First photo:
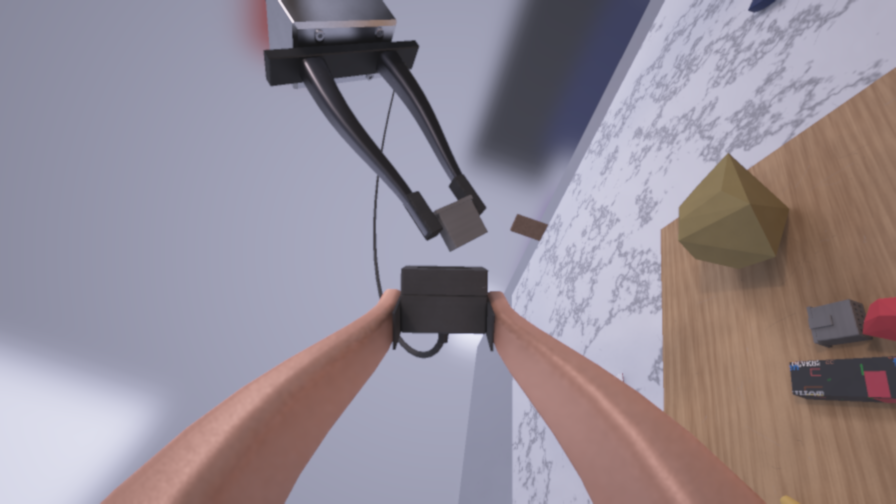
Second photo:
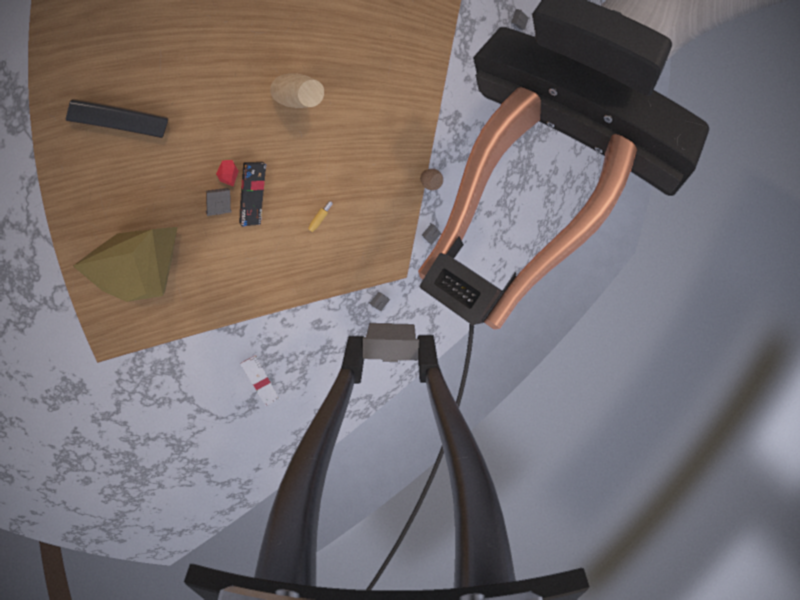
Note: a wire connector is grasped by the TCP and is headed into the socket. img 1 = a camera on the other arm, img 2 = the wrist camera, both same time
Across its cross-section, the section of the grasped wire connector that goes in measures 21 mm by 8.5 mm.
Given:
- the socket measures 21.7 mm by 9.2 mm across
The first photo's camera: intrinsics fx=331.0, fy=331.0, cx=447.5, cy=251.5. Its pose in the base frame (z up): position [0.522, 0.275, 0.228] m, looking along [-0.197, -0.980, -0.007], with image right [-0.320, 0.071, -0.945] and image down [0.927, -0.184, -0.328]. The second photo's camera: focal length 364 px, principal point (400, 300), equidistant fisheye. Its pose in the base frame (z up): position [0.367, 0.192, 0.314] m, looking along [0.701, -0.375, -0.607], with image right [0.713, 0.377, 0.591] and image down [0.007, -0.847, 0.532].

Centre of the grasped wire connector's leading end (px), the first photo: (469, 242)
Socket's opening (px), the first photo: (444, 267)
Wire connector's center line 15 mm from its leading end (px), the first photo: (455, 215)
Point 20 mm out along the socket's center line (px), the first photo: (445, 217)
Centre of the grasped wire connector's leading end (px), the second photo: (391, 331)
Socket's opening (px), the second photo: (457, 288)
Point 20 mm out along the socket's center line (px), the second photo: (444, 285)
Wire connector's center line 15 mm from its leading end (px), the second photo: (390, 344)
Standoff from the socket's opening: 10.5 mm
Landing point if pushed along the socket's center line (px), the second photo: (400, 330)
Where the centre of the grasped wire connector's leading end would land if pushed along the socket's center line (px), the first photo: (468, 263)
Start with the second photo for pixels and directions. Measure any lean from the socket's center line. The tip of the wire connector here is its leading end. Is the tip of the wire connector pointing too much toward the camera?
No
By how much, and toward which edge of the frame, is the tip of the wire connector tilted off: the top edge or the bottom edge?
18° toward the top edge
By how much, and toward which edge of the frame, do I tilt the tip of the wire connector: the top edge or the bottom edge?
18° toward the bottom edge
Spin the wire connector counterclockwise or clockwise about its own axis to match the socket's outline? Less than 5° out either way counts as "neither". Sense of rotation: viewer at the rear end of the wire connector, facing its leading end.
Clockwise
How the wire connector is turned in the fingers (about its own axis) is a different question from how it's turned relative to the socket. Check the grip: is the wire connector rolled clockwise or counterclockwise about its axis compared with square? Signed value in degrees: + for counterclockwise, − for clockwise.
-3
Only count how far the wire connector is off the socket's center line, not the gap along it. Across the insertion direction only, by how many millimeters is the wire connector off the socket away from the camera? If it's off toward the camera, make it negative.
+28.3 mm
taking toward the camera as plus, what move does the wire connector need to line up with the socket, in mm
+28.3 mm
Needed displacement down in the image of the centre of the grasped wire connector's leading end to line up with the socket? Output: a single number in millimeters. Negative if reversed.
-19.6
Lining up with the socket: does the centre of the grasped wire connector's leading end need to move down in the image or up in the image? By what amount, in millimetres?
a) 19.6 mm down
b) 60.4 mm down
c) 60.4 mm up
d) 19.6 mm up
d
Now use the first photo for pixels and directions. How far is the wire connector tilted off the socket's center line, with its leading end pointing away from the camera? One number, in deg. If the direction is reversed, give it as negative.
-1
